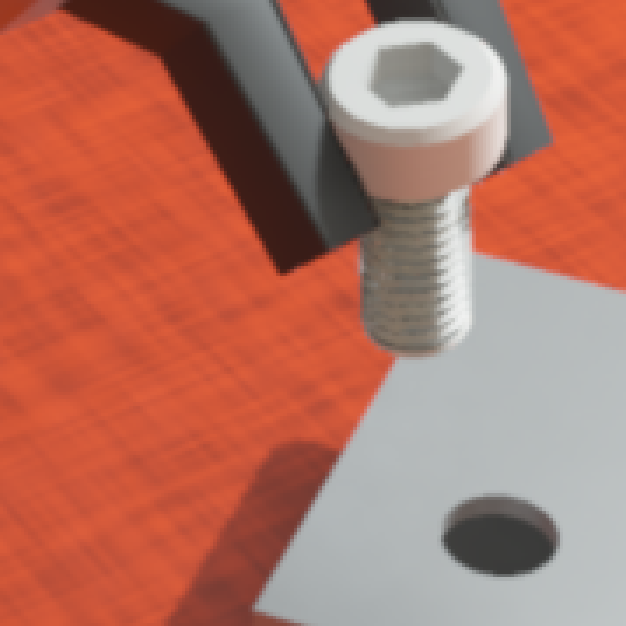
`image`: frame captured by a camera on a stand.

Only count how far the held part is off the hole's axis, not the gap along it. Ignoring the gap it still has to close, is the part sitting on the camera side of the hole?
No
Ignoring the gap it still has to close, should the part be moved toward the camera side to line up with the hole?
Yes
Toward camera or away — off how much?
8.7 mm away from the camera.
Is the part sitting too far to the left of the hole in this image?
Yes
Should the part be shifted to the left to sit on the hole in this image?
No
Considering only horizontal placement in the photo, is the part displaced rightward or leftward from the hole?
It's displaced leftward.
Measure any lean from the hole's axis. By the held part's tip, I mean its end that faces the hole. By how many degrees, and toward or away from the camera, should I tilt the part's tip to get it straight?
5 degrees, toward the camera.
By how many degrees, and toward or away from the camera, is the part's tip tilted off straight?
5 degrees, away from the camera.
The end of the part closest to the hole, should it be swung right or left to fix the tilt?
It should be swung left.
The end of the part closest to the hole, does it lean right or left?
It leans right.
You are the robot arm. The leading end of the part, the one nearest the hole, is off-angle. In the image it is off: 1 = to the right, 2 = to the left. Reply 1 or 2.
1
